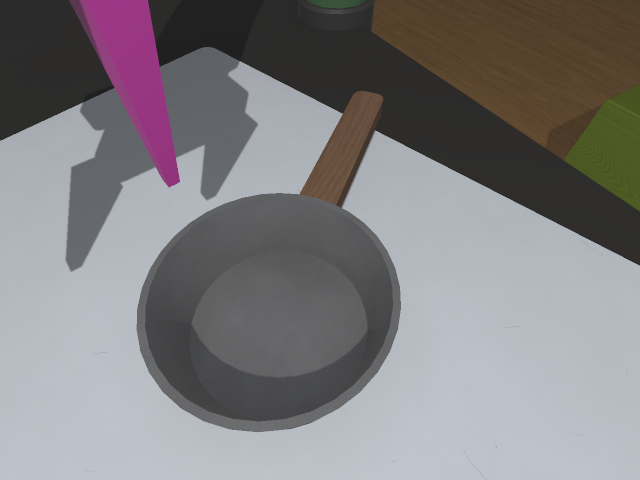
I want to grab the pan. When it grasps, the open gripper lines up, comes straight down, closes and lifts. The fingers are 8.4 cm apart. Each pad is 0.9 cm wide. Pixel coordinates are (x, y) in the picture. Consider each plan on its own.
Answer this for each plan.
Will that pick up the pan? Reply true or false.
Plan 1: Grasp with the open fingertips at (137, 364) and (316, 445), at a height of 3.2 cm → false
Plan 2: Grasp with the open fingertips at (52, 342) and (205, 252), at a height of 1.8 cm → false
